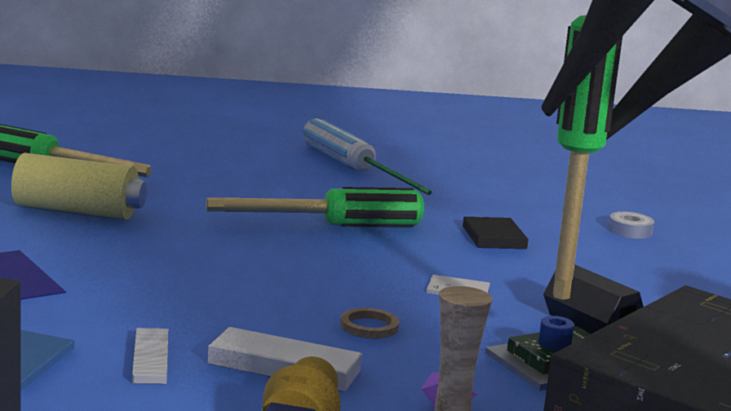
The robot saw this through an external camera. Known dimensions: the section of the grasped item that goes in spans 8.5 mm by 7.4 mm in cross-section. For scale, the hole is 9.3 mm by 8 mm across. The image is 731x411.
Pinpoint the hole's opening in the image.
[557, 322]
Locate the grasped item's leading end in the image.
[561, 297]
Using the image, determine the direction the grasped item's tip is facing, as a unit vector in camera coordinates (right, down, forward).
[-0.07, 0.95, 0.31]
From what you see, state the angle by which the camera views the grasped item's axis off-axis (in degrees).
69
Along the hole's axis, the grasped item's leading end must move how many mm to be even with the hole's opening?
11.0 mm
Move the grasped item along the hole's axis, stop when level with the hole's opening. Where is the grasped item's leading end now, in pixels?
[558, 318]
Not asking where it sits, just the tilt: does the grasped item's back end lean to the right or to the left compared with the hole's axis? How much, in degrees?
0°
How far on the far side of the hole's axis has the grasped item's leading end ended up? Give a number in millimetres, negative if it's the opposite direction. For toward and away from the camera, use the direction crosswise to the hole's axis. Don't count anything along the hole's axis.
4.5
